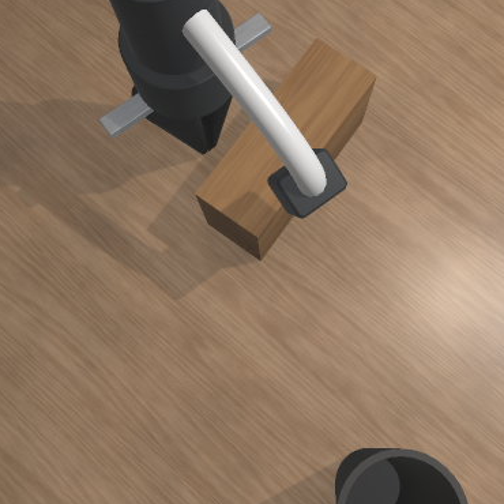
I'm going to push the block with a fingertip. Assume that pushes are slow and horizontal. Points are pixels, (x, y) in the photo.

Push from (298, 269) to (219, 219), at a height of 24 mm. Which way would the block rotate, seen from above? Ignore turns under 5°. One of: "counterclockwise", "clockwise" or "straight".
clockwise
